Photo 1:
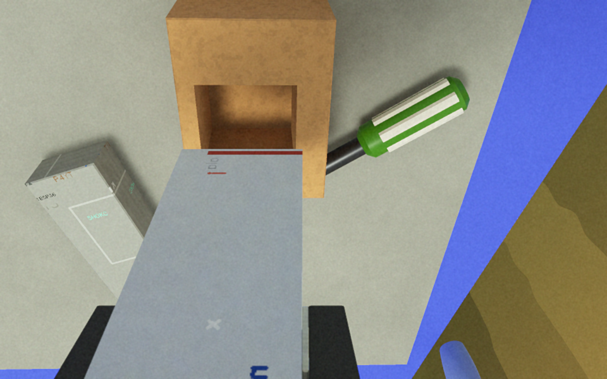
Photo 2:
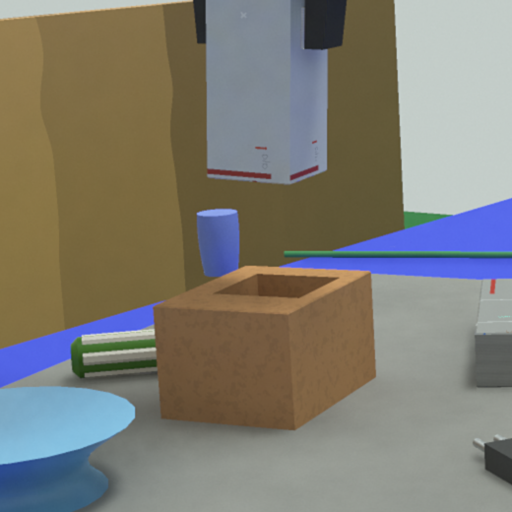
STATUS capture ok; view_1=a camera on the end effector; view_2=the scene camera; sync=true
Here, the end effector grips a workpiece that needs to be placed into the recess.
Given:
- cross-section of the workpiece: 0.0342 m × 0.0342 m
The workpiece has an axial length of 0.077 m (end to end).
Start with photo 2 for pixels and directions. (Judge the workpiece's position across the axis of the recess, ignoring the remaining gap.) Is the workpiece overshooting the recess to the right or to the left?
left
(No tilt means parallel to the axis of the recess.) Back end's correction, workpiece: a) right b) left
b
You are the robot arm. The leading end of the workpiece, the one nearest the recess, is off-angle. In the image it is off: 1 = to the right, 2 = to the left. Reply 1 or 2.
2
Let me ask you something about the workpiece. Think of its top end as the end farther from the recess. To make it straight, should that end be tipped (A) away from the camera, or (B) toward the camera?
A
